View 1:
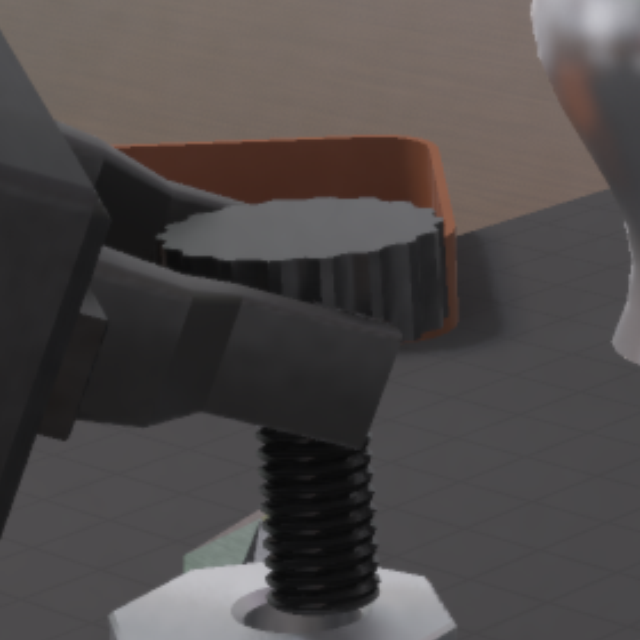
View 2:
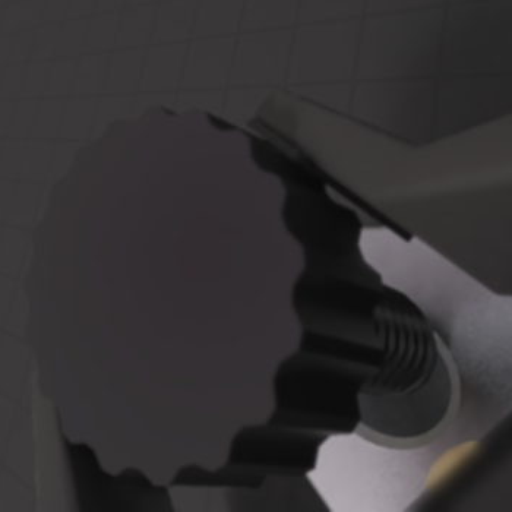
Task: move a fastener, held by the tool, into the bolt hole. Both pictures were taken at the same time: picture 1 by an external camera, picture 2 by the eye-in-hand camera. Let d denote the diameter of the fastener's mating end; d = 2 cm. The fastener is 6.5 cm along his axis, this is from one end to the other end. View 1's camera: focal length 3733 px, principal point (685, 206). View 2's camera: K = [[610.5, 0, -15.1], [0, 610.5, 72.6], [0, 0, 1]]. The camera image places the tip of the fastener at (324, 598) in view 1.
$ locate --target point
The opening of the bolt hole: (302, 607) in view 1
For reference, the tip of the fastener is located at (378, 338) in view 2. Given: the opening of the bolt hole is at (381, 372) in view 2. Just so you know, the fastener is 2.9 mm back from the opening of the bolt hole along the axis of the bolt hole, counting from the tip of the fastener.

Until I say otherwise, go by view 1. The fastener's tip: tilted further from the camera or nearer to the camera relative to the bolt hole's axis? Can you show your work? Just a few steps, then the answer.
Tip at (324, 598)
50 mm back along its center line: (305, 315)
If it were straight, that would be at (312, 318)
The difference has a component of 4.2 px further from the camera
At about 1.7 px/mm, that's 4.2 / 1.7 = 2.5 mm
Its rear end leans asin(2.5 / 50) = 3° that way, so its tip points nearer to the camera
=> nearer
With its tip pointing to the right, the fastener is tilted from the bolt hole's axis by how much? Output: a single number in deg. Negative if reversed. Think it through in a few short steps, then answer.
Tip at (324, 598)
50 mm back along its center line: (305, 315)
If it were straight, that would be at (312, 318)
The difference has a component of 6.5 px to the left
At about 5.98 px/mm, that's 6.5 / 5.98 = 1.1 mm
Its rear end leans asin(1.1 / 50) = 1° that way, so its tip points to the right
=> 1
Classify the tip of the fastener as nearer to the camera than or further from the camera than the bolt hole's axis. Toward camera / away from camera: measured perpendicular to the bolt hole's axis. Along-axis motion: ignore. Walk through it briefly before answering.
View 1: tip at (324, 598), bolt hole at (302, 607)
View 2: tip at (378, 338), bolt hole at (381, 372)
Let g be the gap along the axis, d the offset away from view 1's camera, and s the offset to the right in view 1
s ≈ 3.8 mm
In view 1 it looks 1.2 mm out along the axis: 0.93 g + 0.36 d = 1.2
In view 2 it looks -5.7 mm across the axis (down is positive): 0.73 d - 0.69 s = -5.7
Solving: g = 2.9 mm, d = -4.2 mm
=> nearer
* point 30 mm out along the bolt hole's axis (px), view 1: (295, 441)
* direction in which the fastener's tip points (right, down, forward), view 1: [0.04, 0.98, 0.21]
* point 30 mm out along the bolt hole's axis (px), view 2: (292, 343)
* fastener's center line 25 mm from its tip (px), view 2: (301, 318)
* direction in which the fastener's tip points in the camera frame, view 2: [0.81, 0.34, 0.47]
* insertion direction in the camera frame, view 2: [0.79, 0.39, 0.47]
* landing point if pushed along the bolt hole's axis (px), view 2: (386, 341)
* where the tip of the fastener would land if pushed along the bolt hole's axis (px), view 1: (324, 614)
